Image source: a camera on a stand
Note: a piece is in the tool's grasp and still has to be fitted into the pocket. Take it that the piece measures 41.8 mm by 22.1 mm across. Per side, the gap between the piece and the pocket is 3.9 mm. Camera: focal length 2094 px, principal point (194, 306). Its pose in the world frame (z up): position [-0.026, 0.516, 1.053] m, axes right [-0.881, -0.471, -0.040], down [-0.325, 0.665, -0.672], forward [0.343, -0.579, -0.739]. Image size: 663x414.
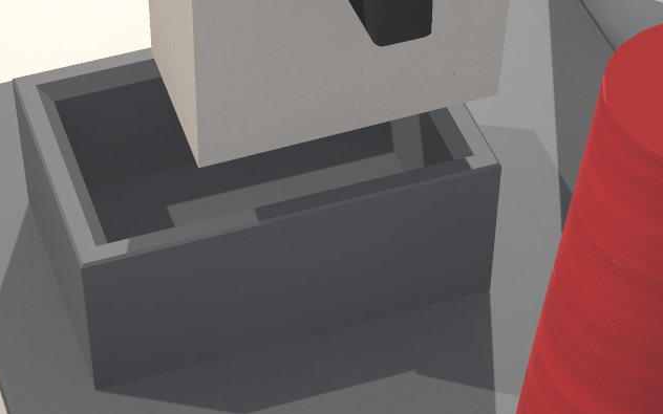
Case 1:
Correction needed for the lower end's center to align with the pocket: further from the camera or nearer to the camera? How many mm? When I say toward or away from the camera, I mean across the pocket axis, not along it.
2.4 mm further
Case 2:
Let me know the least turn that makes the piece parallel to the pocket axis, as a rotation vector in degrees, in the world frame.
[4, 3, 0]
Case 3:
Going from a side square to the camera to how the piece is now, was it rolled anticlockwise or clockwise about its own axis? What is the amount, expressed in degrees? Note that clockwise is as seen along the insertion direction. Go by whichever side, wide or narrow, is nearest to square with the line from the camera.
20.2° anticlockwise
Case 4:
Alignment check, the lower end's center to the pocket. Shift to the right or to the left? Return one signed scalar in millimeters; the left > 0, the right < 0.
10.1
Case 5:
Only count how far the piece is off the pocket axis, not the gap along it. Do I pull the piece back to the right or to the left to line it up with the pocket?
left
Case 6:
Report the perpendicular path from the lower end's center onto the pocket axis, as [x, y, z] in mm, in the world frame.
[10.1, 2.4, 0.0]
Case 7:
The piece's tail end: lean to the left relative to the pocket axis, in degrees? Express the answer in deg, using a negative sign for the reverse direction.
-0.8
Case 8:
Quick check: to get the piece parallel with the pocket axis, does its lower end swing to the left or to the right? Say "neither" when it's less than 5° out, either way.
neither
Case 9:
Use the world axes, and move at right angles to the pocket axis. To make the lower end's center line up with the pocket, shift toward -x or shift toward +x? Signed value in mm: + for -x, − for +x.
-10.1
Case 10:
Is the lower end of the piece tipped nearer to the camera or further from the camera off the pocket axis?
Further
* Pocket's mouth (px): (249, 119)
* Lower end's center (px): (322, 74)
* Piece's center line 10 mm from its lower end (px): (324, 22)
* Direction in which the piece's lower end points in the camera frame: [0.03, 0.61, 0.79]
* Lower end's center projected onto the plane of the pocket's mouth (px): (322, 130)
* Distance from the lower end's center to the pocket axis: 10.3 mm
